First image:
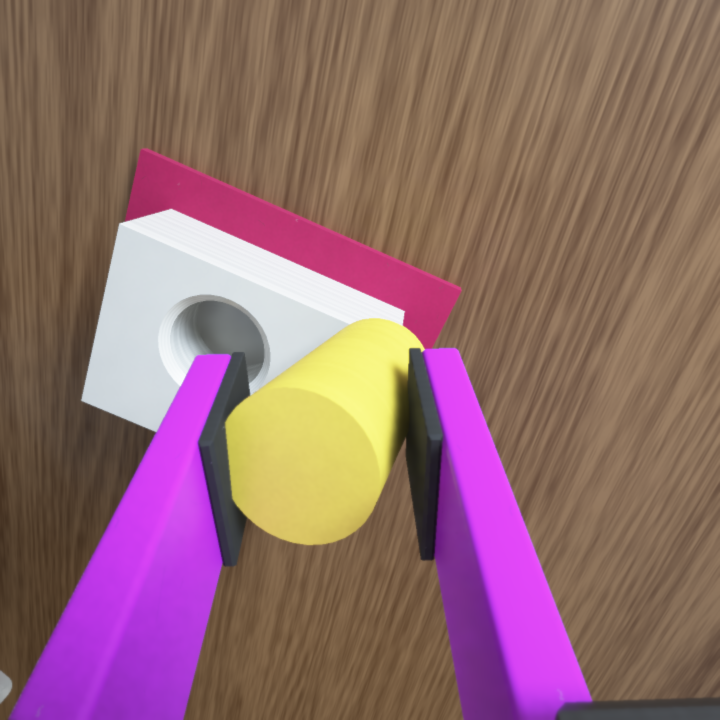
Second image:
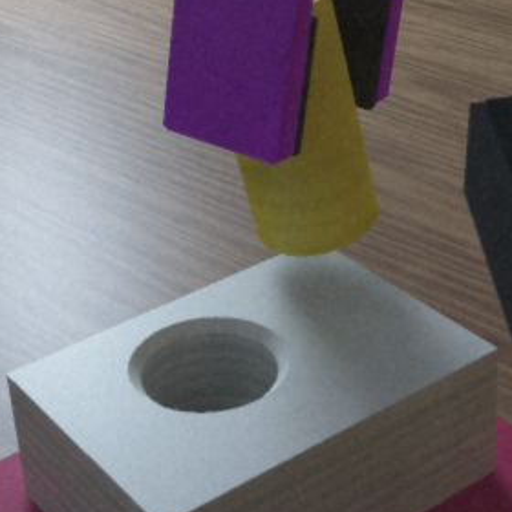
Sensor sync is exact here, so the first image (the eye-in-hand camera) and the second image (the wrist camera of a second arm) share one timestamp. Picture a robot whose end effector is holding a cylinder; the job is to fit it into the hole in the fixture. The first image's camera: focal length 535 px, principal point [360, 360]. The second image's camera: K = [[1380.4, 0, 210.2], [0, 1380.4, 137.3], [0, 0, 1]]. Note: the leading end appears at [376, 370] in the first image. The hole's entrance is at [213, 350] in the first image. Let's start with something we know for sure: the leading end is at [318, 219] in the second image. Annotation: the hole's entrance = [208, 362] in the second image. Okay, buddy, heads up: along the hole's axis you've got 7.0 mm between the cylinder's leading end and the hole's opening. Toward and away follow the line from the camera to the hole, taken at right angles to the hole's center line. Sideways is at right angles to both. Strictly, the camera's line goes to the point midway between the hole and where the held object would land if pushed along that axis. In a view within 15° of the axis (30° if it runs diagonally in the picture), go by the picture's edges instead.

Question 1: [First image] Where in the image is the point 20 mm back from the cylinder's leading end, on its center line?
[349, 403]

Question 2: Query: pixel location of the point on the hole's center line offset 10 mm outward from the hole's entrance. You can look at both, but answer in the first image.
[196, 368]

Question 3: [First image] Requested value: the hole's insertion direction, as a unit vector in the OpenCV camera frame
[0.12, -0.38, 0.92]

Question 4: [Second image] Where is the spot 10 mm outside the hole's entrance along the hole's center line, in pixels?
[204, 310]

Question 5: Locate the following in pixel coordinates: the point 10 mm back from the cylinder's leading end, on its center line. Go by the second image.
[306, 172]

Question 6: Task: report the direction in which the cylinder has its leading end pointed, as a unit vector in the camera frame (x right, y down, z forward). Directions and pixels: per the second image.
[0.25, 0.84, 0.48]

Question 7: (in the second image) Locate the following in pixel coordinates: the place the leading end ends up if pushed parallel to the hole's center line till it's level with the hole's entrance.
[319, 253]

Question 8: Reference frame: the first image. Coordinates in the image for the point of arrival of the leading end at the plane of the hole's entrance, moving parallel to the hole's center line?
[379, 357]

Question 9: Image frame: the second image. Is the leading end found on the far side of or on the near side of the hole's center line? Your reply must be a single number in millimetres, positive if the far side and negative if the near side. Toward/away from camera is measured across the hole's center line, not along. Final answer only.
+32

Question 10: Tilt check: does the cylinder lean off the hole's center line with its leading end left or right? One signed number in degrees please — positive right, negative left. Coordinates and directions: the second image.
+10

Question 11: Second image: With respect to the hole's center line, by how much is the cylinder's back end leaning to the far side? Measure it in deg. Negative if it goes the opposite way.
-3

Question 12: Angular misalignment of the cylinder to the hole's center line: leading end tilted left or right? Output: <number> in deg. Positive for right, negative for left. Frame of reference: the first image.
+11

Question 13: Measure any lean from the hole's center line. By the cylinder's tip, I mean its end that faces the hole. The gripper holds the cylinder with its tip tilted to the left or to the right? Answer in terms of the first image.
The tip is tilted to the right.
